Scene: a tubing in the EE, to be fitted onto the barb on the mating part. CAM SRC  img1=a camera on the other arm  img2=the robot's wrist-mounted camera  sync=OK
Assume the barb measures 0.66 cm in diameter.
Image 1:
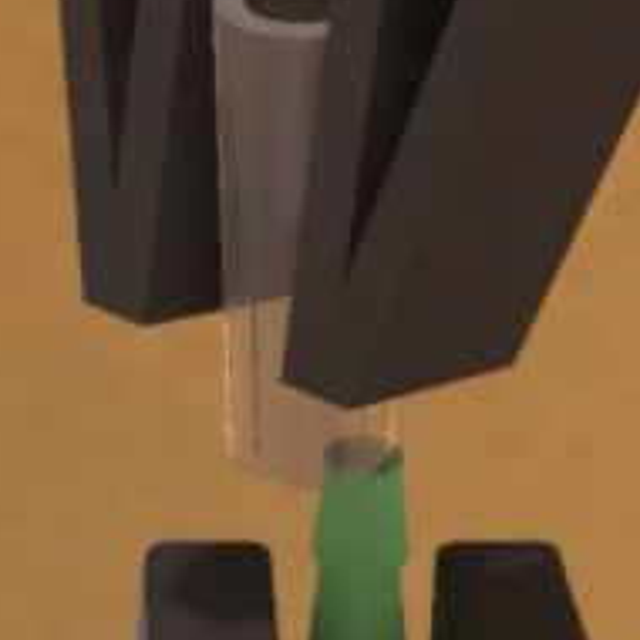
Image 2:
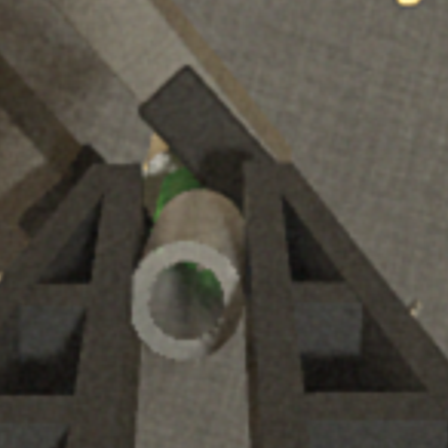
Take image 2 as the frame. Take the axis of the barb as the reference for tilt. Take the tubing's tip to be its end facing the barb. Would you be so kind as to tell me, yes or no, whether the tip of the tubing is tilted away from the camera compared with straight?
Yes
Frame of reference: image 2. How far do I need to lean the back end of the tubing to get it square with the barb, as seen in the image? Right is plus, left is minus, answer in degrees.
2°
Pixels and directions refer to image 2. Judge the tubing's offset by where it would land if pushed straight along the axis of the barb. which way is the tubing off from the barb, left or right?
right
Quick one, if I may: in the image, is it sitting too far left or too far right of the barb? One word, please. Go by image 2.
right
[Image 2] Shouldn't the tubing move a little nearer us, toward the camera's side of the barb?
No
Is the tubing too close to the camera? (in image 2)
Yes.
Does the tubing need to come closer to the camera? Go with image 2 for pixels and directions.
No.
